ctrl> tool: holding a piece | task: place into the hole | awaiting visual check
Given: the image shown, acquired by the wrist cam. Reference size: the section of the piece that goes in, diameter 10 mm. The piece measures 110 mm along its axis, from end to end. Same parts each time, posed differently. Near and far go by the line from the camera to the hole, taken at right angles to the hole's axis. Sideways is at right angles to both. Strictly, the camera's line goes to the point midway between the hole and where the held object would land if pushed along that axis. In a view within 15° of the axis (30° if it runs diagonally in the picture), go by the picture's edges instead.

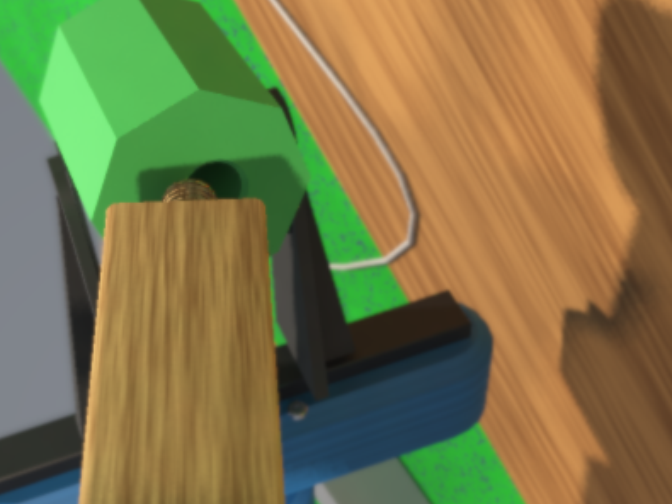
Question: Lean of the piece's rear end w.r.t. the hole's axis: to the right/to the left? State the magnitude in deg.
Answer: Left, 15°
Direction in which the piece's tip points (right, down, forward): [0.00, -0.71, 0.71]
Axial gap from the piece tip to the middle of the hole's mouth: 0.0033 m

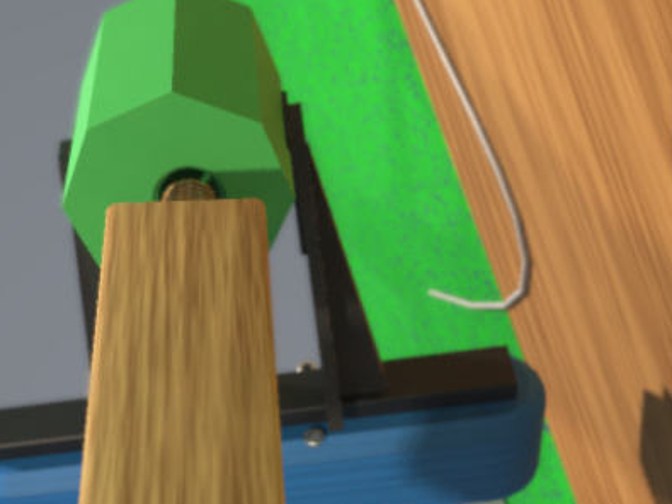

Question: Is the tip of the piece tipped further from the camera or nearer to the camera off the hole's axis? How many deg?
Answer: 0°

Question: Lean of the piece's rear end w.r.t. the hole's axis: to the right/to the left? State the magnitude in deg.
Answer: 0°
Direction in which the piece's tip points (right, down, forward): [0.00, -0.71, 0.71]
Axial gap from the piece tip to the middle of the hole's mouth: 0.0013 m

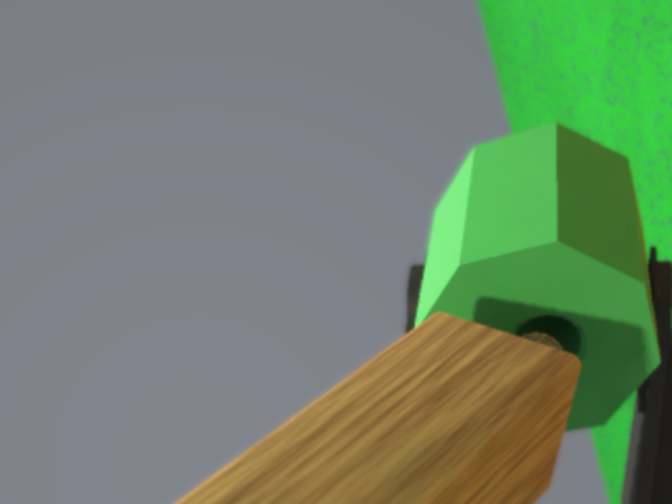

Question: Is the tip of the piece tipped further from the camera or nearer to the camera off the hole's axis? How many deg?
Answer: Further, 12°

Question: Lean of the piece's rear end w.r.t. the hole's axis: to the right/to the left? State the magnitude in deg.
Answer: Left, 22°
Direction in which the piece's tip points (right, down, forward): [0.61, -0.42, 0.67]
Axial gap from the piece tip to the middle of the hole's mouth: 0.0021 m

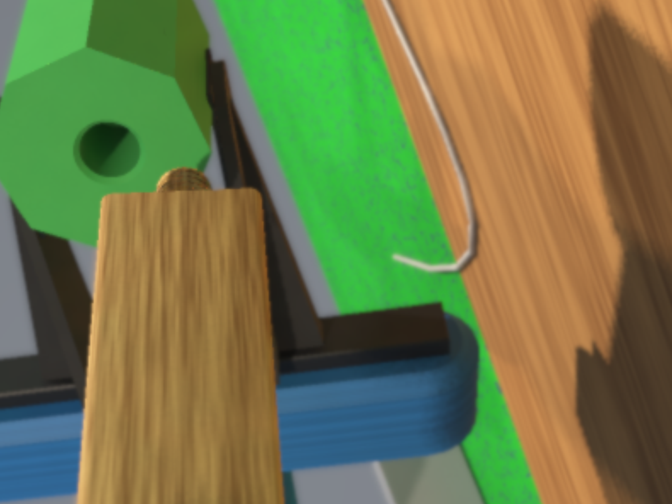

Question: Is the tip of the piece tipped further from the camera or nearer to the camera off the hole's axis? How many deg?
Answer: 0°

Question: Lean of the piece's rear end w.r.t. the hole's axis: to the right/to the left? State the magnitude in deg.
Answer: Right, 1°
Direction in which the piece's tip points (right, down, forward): [-0.01, -0.73, 0.69]
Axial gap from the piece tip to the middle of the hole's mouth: 0.0120 m

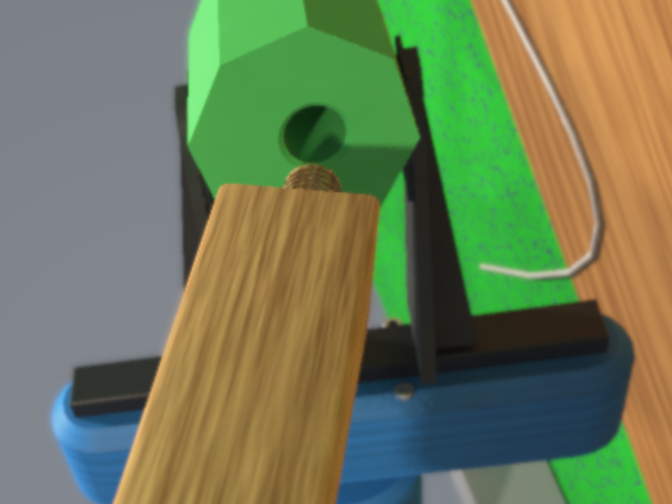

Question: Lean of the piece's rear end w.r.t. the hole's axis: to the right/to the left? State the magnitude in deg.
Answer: Left, 12°
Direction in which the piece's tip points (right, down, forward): [0.21, -0.72, 0.66]
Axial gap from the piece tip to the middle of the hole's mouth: 0.0125 m

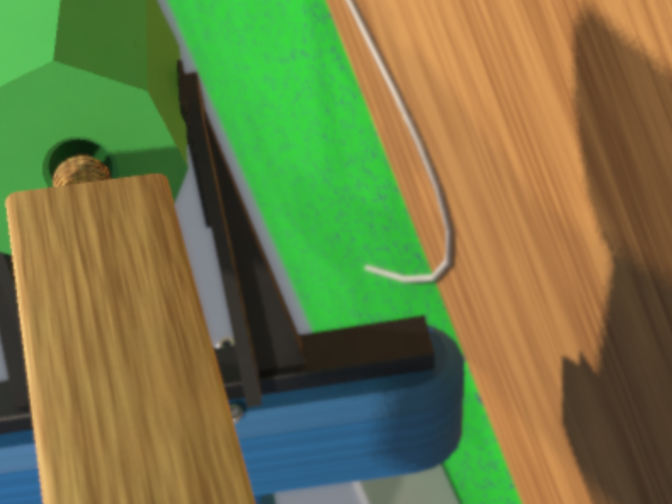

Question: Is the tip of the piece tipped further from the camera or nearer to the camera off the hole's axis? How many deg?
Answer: Nearer, 1°

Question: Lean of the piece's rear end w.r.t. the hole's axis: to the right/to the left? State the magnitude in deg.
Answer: Right, 8°
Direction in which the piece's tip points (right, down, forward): [-0.18, -0.74, 0.65]
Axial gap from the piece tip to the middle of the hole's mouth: 0.0030 m
